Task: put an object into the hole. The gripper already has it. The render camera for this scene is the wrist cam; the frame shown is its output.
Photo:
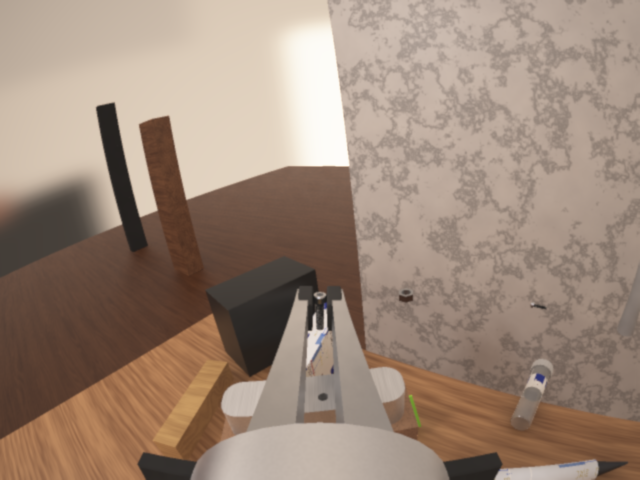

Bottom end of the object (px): (320, 328)
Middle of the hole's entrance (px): (323, 396)
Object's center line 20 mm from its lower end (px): (320, 298)
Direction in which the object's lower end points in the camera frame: [0.00, 0.96, 0.28]
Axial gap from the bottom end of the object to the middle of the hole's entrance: 12 mm
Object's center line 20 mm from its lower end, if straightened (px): (315, 299)
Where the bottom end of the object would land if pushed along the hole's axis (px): (322, 343)
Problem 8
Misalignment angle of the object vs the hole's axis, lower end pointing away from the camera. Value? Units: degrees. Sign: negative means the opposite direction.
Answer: -4
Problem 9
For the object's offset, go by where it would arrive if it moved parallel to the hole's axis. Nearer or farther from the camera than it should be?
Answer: farther
